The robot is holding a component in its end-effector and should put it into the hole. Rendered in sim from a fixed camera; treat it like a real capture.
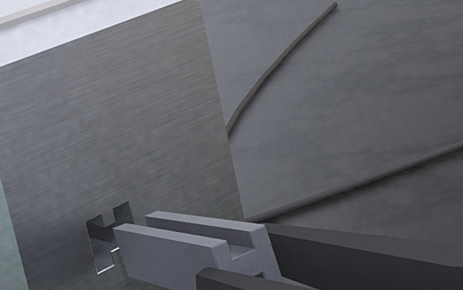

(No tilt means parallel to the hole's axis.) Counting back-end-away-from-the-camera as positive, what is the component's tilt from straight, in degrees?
-20 degrees
